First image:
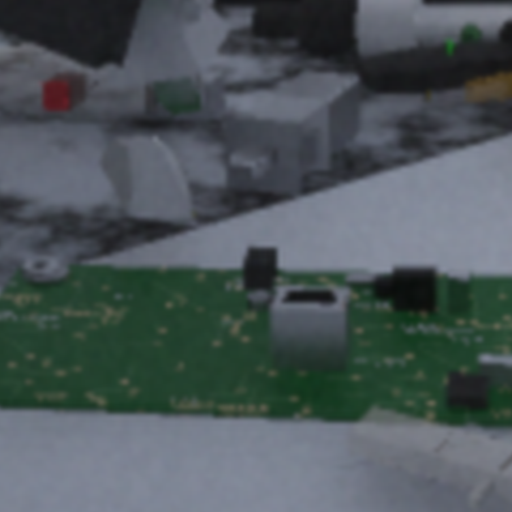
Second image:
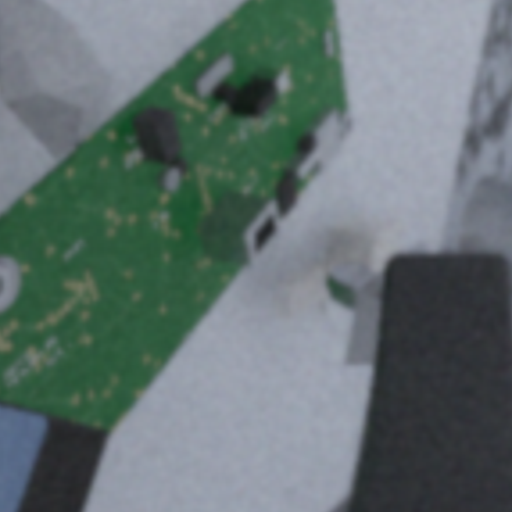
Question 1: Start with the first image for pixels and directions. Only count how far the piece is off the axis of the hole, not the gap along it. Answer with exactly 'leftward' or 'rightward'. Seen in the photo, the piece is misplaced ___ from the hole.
leftward

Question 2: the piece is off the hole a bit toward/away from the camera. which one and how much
away, 16.1 mm

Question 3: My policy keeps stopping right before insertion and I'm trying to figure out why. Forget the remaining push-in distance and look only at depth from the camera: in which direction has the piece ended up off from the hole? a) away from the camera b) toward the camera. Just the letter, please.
a

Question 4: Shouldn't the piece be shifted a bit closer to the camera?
Yes

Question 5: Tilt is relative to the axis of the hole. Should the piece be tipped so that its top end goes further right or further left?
right

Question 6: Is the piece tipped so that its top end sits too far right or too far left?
left

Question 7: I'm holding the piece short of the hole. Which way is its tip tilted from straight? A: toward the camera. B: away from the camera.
B
